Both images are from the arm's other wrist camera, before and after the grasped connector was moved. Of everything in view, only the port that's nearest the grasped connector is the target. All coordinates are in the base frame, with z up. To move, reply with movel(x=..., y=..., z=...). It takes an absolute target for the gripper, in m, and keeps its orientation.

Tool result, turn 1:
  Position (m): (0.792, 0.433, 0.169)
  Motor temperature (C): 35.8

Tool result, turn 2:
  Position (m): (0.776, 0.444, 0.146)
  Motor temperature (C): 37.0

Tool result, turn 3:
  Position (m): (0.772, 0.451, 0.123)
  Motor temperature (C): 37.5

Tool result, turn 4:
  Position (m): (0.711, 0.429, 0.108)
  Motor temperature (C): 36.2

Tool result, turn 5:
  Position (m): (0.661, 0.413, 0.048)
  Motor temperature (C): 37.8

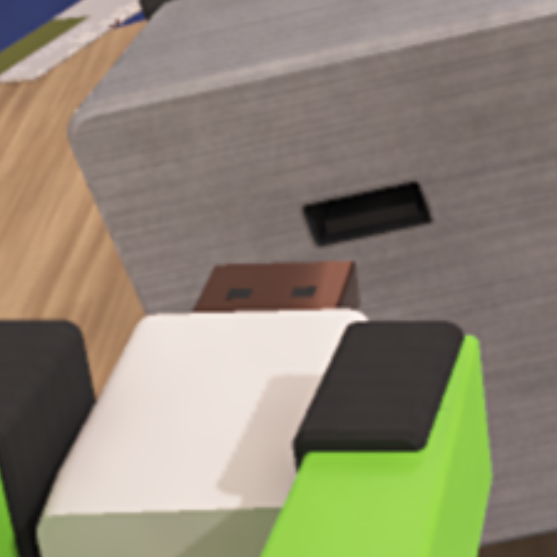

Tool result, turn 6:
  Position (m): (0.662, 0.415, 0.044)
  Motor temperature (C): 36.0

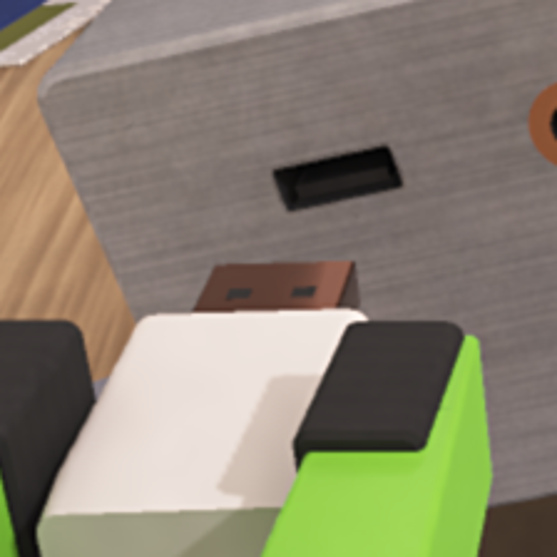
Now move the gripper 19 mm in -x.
movel(x=0.643, y=0.415, z=0.044)
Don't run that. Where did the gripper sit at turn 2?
(0.776, 0.444, 0.146)
